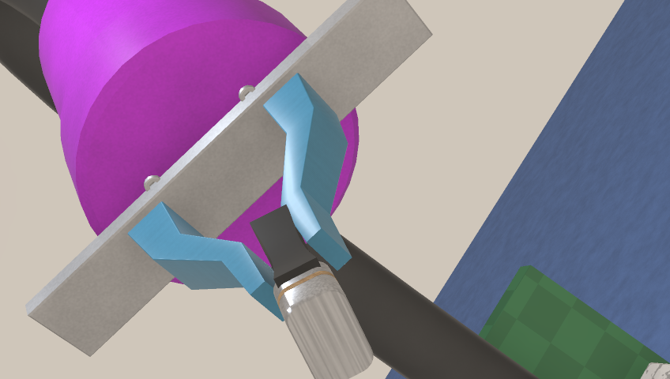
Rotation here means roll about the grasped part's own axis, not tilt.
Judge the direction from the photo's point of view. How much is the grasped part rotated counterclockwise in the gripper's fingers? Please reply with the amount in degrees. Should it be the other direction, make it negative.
-18

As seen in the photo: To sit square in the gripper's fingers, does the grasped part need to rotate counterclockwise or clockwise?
Counterclockwise

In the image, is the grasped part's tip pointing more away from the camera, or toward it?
Toward

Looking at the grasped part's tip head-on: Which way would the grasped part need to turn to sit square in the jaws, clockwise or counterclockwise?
Counterclockwise
